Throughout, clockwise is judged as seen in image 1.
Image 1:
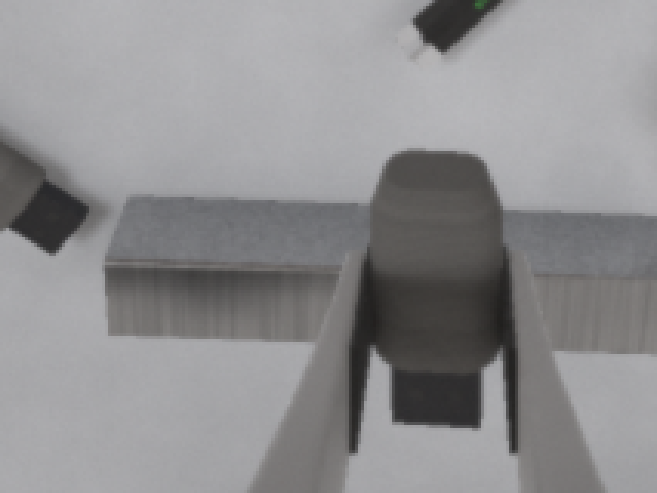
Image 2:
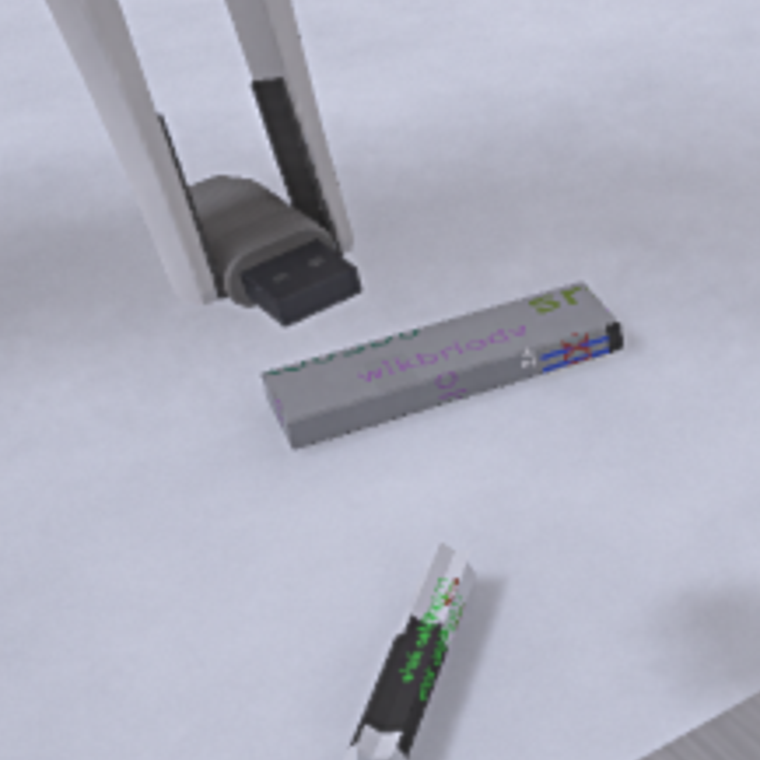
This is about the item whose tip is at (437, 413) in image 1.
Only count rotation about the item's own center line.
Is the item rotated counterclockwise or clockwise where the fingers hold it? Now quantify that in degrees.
Clockwise, 4°
